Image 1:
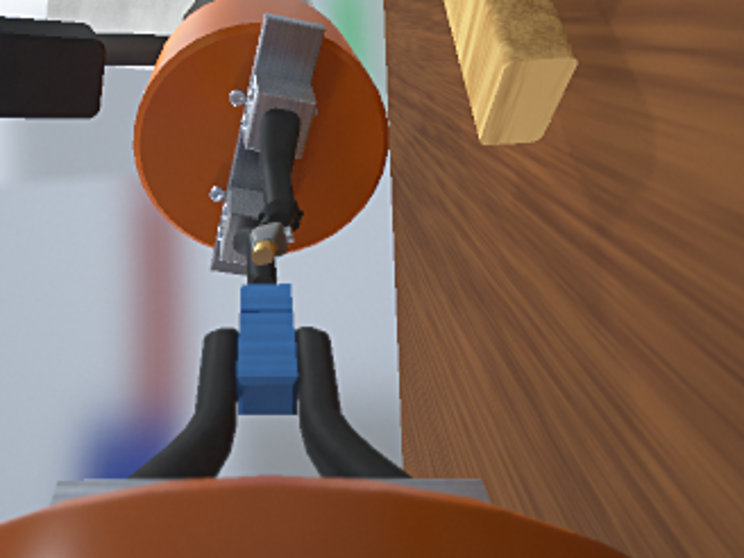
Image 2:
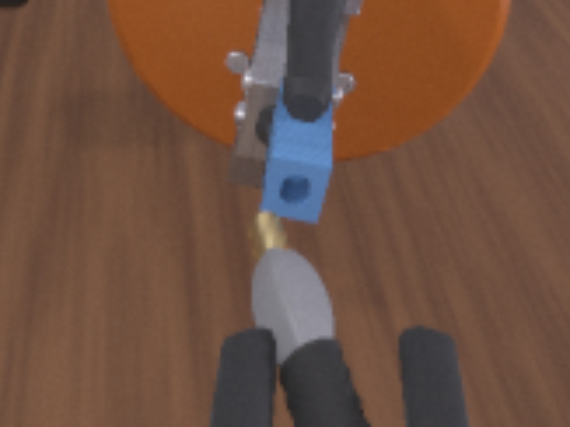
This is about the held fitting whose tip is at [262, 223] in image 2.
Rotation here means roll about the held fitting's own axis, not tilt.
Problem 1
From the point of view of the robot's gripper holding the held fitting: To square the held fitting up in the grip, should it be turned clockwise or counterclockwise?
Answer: Counterclockwise
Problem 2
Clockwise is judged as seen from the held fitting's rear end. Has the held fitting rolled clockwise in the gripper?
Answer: Yes
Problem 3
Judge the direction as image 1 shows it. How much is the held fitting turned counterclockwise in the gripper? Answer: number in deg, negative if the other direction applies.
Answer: 31
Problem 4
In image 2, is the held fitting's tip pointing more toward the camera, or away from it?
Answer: Away
